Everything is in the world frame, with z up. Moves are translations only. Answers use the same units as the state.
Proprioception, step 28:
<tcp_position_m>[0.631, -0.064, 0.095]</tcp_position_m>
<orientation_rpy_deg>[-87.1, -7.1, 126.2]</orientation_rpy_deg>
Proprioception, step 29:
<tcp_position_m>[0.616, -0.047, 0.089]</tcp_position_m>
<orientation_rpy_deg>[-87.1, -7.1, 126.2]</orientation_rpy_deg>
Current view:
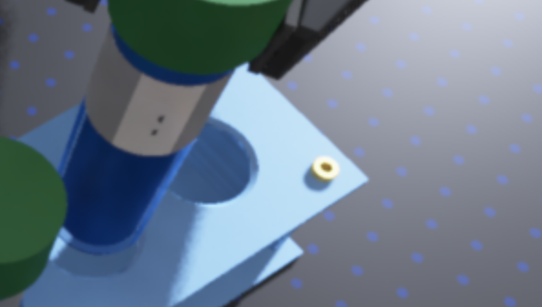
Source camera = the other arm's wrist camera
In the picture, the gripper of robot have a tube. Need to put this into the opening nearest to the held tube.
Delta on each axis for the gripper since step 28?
[-0.015, 0.017, -0.006]
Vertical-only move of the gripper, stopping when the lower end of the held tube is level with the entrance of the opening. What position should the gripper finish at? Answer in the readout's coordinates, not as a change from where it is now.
[0.616, -0.047, 0.084]
